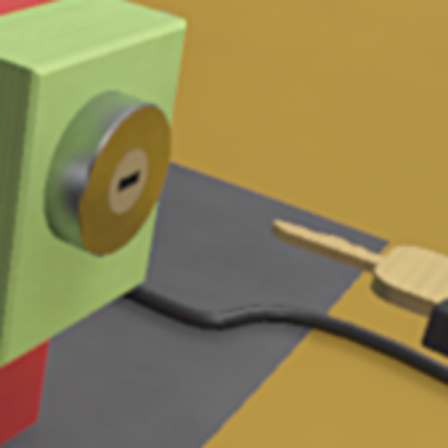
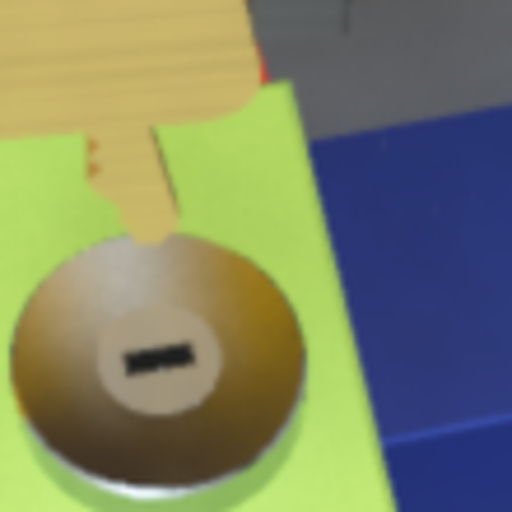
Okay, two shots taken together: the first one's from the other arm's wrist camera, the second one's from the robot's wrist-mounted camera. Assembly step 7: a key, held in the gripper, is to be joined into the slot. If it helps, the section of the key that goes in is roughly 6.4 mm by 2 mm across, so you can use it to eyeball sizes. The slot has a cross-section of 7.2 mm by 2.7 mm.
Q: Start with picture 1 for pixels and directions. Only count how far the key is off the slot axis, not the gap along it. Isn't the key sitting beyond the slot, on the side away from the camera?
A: No

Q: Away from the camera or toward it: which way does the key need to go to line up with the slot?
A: away

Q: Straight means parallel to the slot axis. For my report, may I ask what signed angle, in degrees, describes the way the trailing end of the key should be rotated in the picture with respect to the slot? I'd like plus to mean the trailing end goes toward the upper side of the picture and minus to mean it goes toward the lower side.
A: -3°

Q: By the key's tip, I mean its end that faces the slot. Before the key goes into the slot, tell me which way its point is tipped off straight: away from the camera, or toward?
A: Toward

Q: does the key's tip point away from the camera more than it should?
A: no

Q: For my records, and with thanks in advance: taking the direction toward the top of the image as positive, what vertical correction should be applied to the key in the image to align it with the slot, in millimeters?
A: -2.4 mm

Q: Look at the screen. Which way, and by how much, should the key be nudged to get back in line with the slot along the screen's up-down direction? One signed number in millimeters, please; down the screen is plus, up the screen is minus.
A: +2.4 mm
